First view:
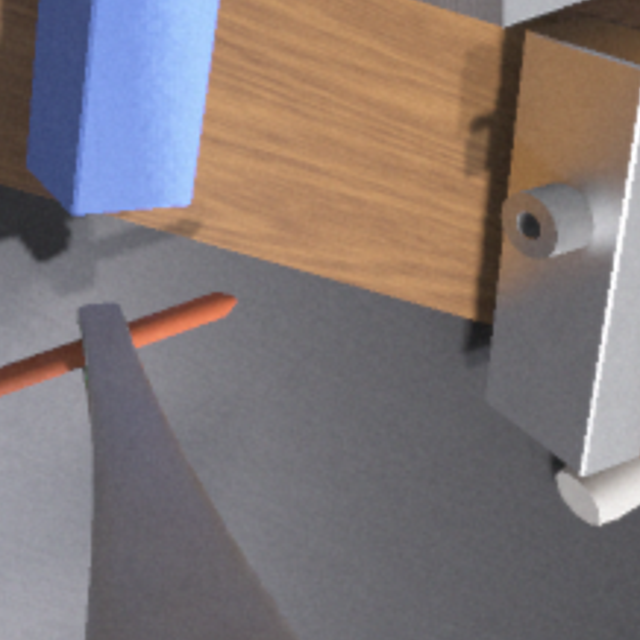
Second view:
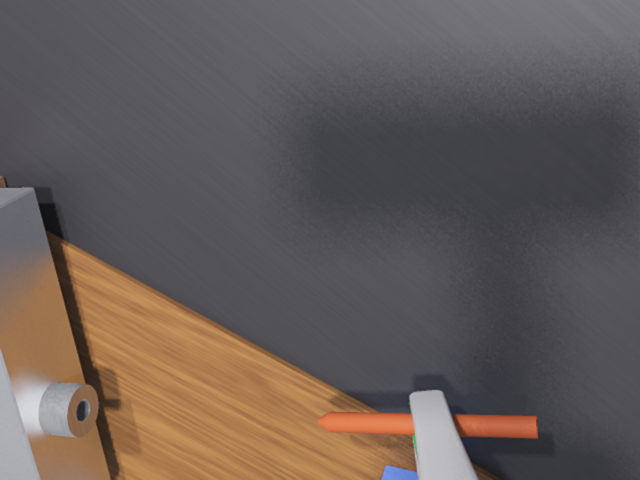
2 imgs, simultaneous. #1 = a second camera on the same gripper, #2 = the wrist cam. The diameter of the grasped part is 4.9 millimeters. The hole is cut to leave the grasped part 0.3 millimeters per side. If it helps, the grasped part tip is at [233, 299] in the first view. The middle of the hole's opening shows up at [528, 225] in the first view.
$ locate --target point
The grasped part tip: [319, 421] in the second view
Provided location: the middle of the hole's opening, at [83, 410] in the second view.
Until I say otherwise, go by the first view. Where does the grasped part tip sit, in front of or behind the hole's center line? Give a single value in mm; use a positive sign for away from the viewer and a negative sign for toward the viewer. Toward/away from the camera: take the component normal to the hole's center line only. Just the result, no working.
3

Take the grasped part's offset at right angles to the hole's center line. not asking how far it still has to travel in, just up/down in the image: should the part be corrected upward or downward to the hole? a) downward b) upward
a

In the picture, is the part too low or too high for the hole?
It's too high in the picture.

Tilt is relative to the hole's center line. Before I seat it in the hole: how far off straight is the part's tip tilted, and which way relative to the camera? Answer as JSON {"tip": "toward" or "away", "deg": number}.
{"tip": "toward", "deg": 2.4}
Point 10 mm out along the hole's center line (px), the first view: [487, 237]
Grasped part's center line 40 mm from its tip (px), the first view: [38, 367]
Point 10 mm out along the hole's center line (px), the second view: [116, 413]
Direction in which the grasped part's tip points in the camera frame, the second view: [-0.94, 0.05, 0.33]
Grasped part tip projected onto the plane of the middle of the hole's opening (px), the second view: [90, 401]
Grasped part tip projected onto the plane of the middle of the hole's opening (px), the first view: [513, 219]
